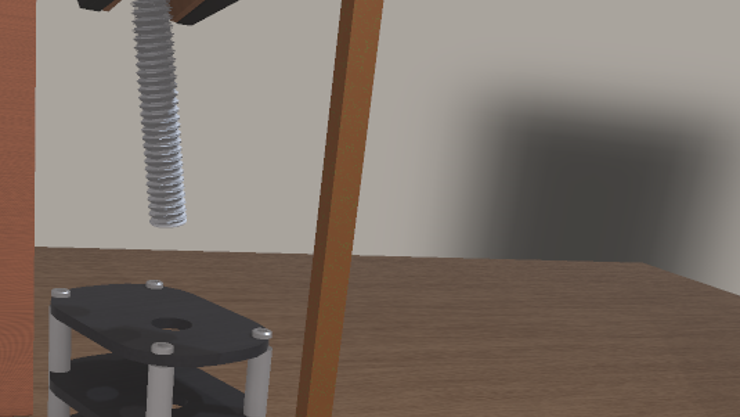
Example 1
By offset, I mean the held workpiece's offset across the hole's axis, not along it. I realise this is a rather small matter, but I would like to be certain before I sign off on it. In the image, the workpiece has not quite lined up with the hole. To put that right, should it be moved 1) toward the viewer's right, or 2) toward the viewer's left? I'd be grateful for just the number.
1
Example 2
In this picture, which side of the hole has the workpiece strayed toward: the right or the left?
It has strayed toward the left.
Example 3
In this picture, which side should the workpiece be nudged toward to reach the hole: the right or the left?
It should be nudged toward the right.
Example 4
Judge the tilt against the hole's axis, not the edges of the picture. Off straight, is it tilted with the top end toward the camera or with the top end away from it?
Top toward
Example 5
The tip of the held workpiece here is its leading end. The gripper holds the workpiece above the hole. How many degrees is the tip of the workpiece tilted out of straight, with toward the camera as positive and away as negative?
-7°
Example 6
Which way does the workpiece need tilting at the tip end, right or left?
Left
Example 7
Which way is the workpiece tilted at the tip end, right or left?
Right
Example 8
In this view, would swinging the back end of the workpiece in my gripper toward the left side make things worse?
Yes
